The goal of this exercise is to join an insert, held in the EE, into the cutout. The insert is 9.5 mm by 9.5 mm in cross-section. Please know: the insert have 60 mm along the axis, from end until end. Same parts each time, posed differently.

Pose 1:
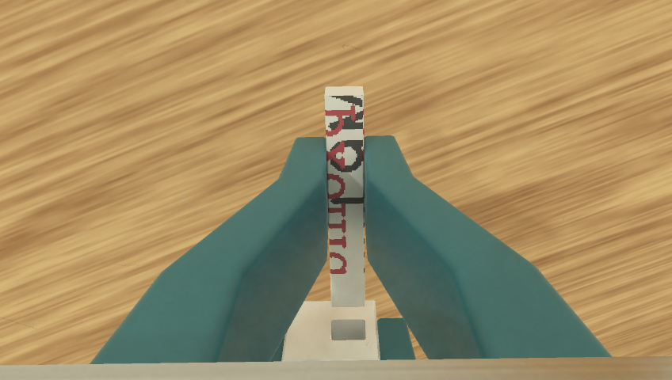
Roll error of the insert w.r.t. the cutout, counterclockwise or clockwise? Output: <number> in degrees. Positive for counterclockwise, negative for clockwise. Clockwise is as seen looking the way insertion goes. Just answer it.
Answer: 0

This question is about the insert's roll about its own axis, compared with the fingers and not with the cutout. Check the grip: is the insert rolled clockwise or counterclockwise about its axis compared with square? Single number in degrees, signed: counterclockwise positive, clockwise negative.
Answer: 0

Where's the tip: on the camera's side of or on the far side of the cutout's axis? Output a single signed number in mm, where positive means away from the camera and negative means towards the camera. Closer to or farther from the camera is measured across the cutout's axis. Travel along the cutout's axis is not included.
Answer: 0.0

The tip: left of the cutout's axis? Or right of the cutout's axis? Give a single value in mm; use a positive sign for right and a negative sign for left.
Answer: 0.0
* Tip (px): [347, 297]
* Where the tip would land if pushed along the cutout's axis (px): [348, 329]

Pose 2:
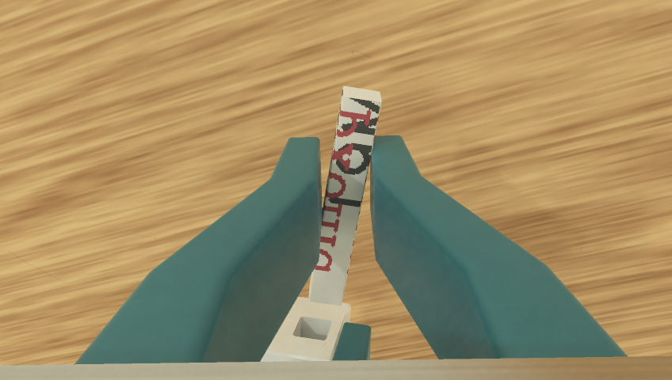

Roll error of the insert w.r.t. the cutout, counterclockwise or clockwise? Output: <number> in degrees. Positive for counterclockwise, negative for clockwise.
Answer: +11

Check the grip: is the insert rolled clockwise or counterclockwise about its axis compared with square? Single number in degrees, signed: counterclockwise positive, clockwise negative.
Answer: 0

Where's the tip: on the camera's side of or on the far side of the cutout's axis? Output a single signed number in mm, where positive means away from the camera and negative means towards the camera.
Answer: -2.6

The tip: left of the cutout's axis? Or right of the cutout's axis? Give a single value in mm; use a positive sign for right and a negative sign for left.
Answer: +3.5
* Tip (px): [325, 294]
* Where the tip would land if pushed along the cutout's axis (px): [324, 333]

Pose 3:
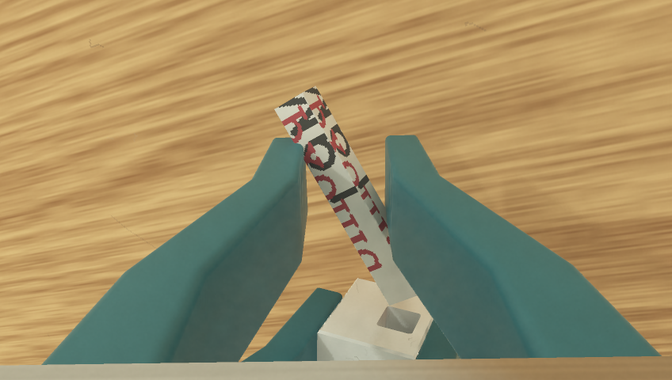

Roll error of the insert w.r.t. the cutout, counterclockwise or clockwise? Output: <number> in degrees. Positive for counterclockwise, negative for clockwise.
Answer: +3

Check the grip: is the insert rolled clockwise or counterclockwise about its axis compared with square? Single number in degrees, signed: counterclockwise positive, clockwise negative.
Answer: -22

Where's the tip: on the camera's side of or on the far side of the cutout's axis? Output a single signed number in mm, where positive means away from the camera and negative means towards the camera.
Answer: +0.3

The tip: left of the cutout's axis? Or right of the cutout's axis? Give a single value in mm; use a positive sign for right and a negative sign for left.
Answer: +1.7
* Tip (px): [407, 291]
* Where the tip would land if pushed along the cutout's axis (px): [405, 319]
